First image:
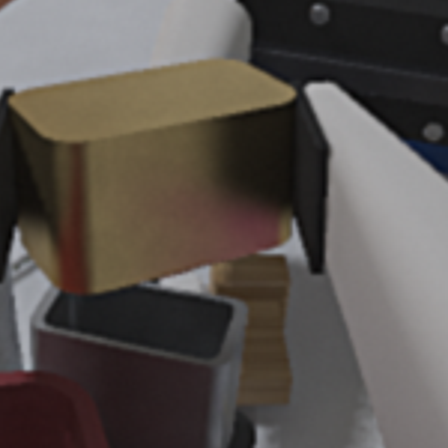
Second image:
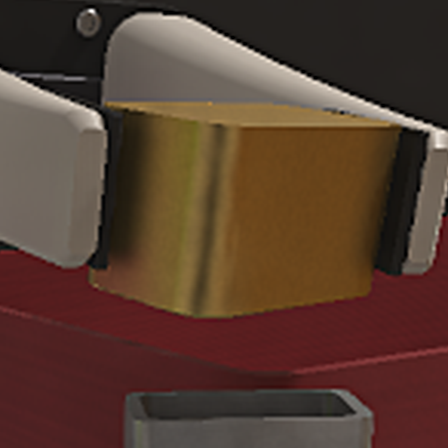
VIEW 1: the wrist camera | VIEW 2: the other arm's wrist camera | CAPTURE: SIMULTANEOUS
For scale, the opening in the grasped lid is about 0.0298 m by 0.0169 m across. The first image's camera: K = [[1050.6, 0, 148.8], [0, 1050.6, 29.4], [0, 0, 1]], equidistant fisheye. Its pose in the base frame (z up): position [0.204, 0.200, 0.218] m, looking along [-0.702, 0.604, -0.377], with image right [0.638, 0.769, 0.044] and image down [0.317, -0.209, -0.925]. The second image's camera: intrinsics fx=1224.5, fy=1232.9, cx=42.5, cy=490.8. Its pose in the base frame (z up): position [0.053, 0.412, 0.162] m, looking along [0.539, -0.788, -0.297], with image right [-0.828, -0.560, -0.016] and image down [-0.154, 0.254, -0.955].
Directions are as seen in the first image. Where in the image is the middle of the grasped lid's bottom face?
x=155, y=238
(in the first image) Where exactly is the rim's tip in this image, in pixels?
x=140, y=314
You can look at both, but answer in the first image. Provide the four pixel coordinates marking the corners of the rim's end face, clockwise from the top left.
x=62, y=264, x=250, y=301, x=227, y=369, x=24, y=325
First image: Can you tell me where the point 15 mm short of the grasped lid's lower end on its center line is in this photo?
x=152, y=132
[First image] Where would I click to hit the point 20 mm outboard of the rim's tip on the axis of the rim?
x=146, y=193
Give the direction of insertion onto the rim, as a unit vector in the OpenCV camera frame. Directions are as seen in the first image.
[-0.04, 0.93, 0.38]
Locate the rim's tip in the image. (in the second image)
x=244, y=404
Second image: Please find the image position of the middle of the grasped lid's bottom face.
x=231, y=287
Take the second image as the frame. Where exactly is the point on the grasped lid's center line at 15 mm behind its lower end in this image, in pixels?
x=249, y=158
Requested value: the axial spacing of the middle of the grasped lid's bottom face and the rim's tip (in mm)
14 mm
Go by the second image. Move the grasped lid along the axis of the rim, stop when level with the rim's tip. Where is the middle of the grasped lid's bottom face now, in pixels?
x=228, y=402
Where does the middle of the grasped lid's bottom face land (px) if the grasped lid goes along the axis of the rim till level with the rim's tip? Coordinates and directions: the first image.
x=150, y=321
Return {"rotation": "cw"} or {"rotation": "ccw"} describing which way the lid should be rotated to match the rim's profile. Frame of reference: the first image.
{"rotation": "cw"}
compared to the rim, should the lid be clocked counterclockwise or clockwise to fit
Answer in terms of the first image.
clockwise
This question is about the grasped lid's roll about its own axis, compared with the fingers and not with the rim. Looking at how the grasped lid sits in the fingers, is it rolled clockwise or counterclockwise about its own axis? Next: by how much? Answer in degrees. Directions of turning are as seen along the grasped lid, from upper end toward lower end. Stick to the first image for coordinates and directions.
counterclockwise, 24°
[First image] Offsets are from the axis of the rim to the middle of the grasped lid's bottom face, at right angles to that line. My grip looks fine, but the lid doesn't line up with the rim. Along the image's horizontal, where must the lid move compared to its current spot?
To the left of it.
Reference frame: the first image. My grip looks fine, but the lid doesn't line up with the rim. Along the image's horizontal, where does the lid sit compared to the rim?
To the right of it.
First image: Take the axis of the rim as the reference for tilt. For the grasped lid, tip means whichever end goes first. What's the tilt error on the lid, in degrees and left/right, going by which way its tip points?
4° right
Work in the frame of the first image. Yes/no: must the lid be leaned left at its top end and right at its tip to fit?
no
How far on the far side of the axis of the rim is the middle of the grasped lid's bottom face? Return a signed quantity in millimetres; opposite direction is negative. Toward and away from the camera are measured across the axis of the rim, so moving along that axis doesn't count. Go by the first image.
-1
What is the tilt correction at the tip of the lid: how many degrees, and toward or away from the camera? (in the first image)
6° away from the camera
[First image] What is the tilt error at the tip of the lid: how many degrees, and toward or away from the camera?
6° toward the camera
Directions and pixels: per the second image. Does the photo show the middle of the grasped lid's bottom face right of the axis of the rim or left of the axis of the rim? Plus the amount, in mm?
left, 2 mm
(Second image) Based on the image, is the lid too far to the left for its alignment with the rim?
Yes
